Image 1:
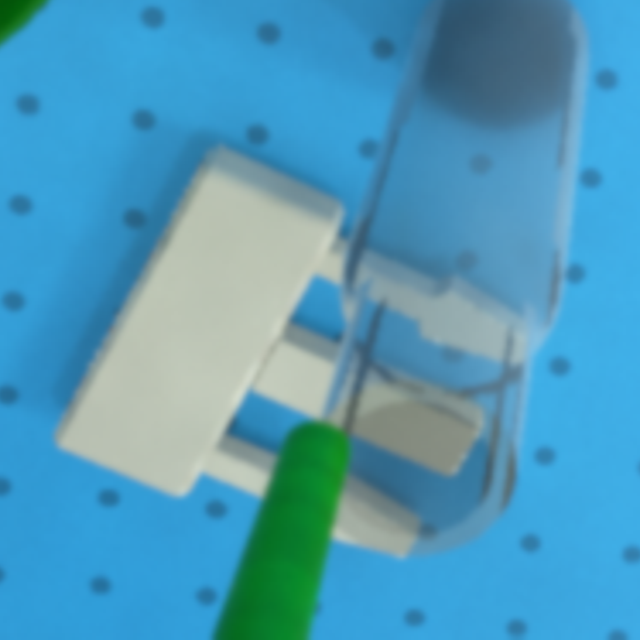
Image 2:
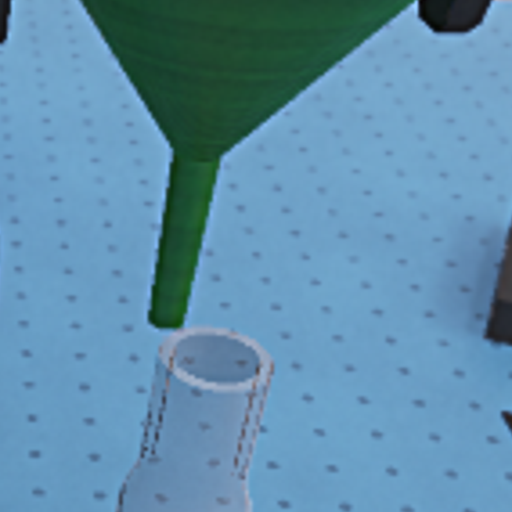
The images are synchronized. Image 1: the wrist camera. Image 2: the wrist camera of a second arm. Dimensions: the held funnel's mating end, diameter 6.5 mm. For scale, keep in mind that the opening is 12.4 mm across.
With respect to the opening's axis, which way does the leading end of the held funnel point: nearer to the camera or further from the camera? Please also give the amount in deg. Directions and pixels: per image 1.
0°

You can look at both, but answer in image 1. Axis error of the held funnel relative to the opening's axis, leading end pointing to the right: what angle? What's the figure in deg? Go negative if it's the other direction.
0

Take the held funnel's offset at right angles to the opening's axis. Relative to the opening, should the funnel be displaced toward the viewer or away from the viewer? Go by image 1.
Away from the viewer

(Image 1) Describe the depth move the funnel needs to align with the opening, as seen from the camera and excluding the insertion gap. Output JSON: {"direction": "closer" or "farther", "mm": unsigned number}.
{"direction": "farther", "mm": 3}

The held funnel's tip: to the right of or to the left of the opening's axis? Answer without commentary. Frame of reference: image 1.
Left

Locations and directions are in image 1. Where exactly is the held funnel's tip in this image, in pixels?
[316, 449]

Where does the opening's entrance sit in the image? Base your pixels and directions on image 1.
[413, 469]

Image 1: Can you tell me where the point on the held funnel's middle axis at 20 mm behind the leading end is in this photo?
[263, 630]

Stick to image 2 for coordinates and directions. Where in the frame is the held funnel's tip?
[165, 320]

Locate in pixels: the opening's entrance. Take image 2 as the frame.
[216, 358]

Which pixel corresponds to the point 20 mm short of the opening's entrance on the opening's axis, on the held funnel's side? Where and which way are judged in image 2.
[243, 234]

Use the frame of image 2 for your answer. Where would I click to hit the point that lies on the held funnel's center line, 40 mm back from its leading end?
[215, 53]

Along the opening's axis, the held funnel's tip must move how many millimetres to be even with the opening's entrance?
4 mm

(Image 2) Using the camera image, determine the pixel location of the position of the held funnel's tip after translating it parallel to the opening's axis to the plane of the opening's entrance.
[161, 341]

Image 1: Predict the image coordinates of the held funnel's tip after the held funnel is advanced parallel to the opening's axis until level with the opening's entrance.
[324, 420]

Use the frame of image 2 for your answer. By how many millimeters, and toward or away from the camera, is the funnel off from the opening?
2 mm away from the camera.

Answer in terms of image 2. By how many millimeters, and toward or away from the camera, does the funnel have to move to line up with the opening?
2 mm toward the camera.
